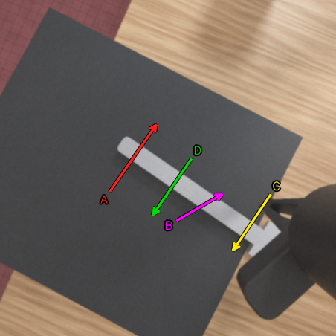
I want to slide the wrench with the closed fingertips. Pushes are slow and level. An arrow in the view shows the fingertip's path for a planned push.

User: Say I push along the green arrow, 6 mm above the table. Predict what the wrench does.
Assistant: It slides, and turns counterclockwise by about 30° (seen from above).
